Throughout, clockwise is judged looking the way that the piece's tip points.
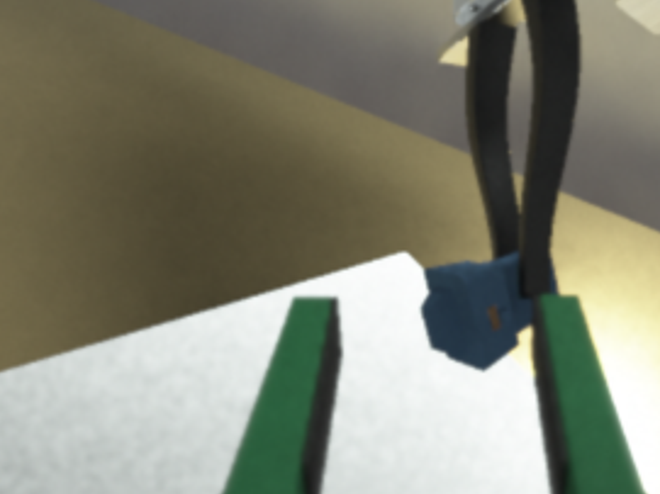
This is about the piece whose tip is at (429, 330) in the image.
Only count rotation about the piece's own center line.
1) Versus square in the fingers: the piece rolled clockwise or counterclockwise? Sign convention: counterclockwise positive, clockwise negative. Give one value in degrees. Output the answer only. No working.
+14
